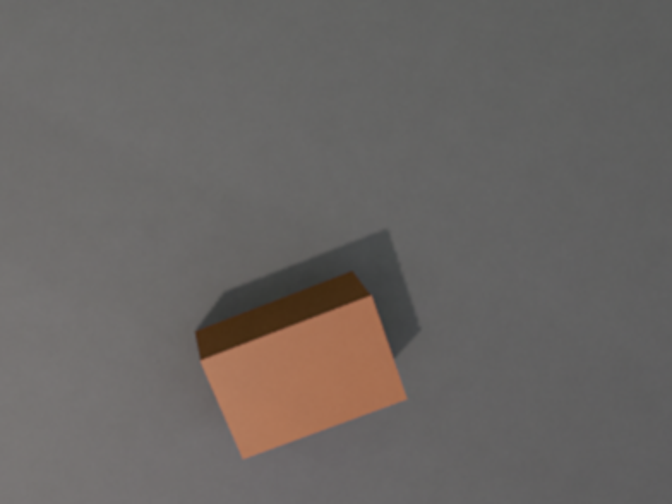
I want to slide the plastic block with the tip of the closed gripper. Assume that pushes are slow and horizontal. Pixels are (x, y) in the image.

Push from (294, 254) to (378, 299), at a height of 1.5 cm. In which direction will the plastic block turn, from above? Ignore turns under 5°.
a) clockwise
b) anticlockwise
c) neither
a
